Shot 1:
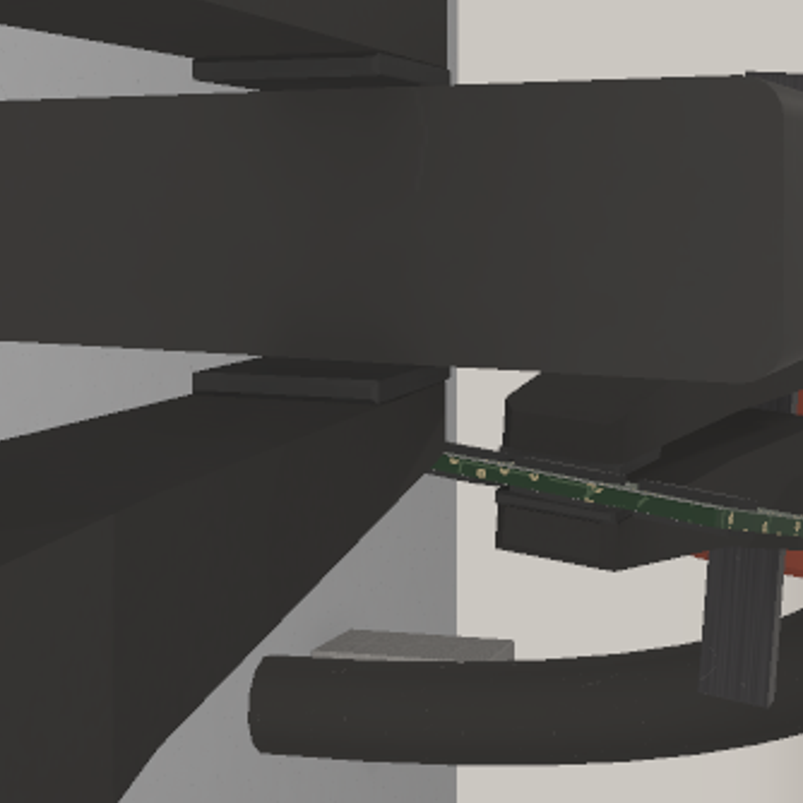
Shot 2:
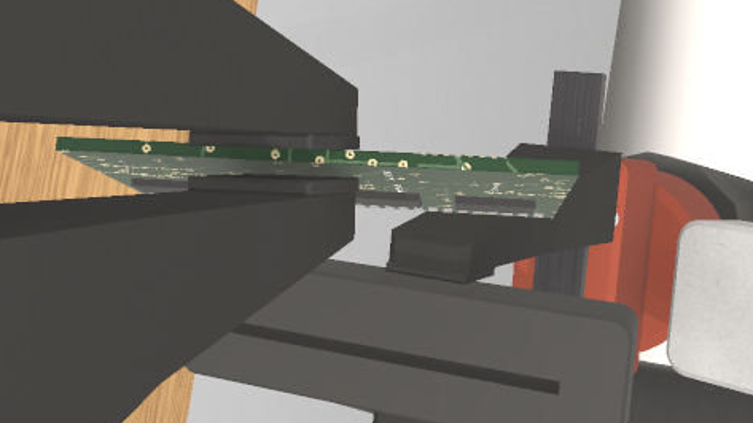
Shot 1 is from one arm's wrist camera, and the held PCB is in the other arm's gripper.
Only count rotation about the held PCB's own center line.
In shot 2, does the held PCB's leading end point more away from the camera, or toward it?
Away
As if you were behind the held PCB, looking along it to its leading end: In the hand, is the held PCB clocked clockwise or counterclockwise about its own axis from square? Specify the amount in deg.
Clockwise, 1 degree
